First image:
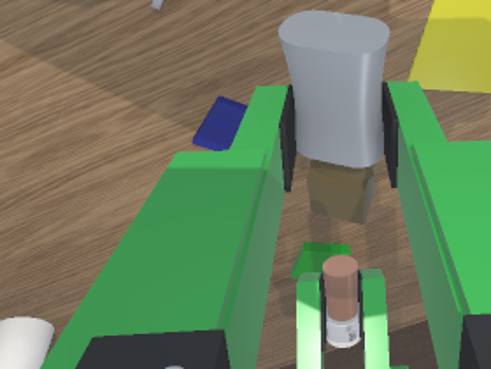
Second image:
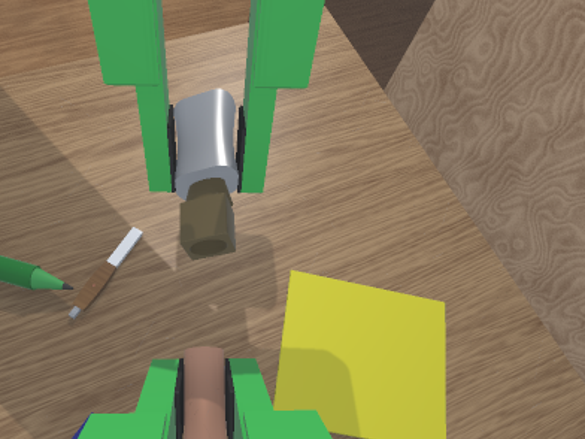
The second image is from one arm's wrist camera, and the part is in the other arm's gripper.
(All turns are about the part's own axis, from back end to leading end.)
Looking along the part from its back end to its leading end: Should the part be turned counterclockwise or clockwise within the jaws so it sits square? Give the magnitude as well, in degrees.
19 degrees counterclockwise

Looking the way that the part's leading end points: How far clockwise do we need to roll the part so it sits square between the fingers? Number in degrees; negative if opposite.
-19

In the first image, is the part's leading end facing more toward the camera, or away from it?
Away

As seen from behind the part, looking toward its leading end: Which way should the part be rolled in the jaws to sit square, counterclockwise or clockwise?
Counterclockwise

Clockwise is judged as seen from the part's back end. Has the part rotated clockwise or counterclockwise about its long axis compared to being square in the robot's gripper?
Clockwise
